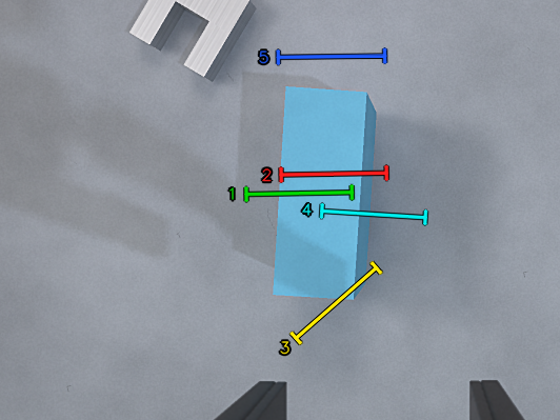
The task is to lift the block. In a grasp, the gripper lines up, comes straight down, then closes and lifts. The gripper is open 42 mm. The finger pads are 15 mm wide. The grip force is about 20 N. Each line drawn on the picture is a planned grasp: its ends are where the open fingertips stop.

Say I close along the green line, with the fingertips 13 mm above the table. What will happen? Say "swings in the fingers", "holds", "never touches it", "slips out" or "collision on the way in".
collision on the way in
